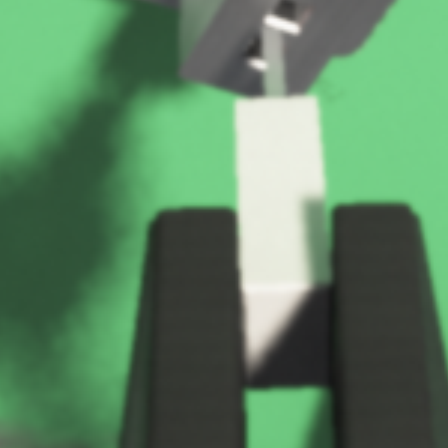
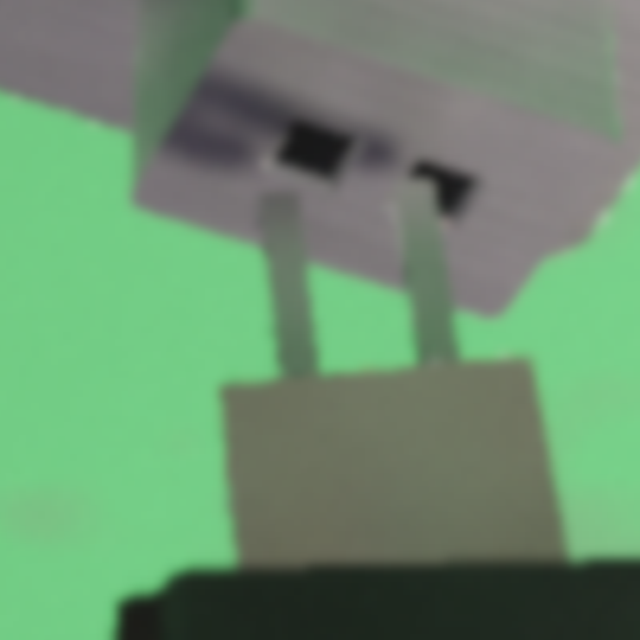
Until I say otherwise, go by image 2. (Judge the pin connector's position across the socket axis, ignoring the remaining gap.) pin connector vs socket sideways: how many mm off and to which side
1.1 mm, left
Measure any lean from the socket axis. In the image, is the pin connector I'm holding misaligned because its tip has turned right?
No
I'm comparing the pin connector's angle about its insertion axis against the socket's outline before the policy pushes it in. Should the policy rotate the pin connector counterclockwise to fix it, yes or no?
No.
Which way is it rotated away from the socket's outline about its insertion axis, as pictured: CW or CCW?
CCW
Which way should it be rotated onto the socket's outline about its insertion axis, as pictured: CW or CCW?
CW
